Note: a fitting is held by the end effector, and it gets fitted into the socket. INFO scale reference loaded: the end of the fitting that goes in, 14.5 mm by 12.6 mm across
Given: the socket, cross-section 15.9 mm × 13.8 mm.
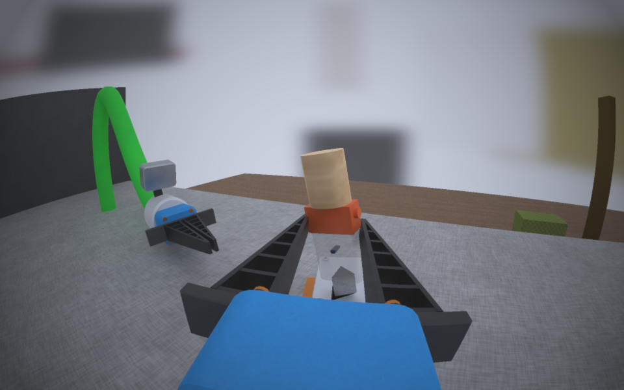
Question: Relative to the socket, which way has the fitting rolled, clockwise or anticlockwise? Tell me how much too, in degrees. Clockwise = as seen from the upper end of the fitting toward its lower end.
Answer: Clockwise, 23 degrees
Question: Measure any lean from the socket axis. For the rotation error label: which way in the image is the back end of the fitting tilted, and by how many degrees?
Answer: Left, 9°
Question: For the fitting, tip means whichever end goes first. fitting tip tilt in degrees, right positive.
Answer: 9
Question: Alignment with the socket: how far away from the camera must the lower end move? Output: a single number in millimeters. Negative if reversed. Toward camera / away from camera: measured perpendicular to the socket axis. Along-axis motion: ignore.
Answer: -0.6
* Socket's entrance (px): (339, 292)
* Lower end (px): (345, 291)
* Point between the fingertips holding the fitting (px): (334, 224)
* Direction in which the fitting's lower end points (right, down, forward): [0.18, 0.95, 0.25]
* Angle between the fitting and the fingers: 89 degrees
